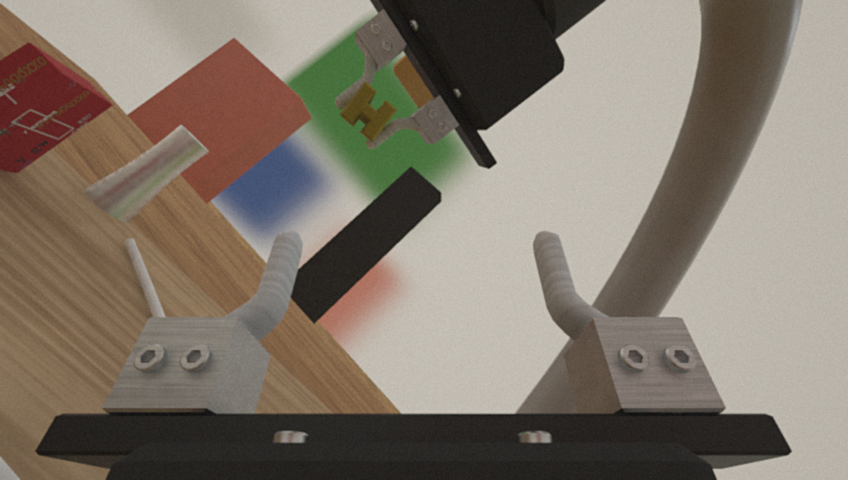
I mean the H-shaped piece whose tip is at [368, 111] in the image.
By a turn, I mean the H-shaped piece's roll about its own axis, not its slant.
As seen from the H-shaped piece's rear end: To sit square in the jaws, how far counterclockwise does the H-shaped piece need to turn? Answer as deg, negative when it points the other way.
14
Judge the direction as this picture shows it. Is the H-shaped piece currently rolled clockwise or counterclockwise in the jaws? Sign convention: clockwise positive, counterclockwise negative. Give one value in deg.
-14
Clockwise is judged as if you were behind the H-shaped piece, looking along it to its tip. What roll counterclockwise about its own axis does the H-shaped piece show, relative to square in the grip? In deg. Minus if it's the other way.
-14
